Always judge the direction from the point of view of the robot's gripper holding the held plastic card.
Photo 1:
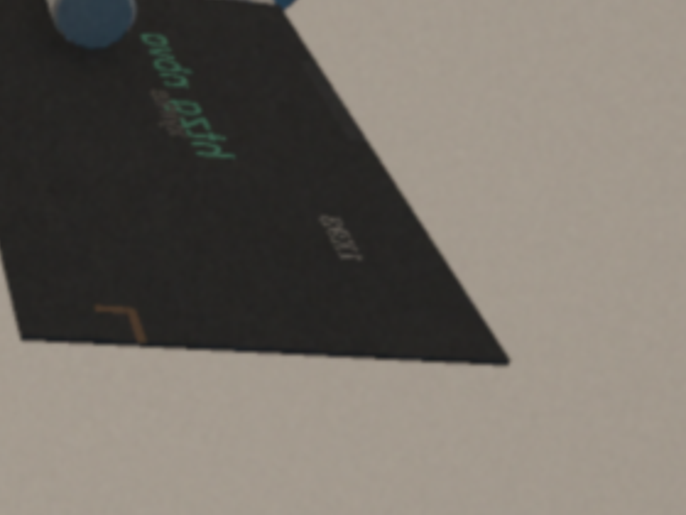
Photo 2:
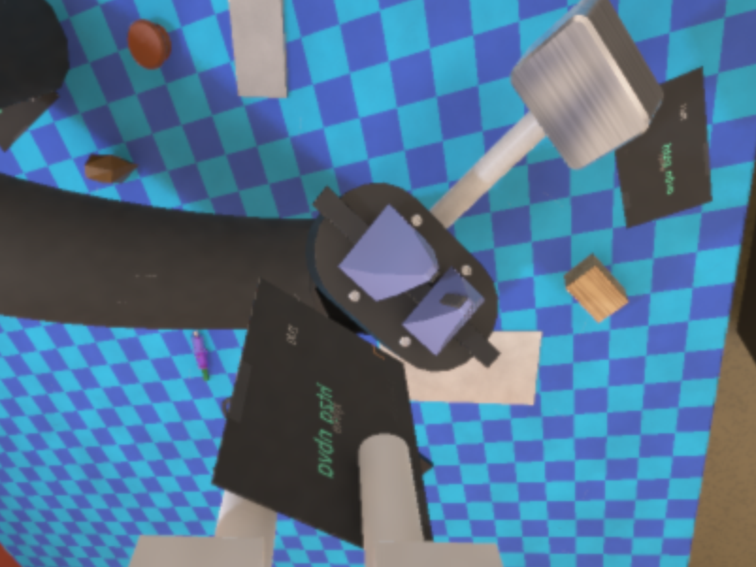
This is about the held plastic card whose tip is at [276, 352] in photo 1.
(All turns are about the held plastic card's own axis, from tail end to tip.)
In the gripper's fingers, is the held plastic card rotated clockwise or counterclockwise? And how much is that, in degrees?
32 degrees clockwise
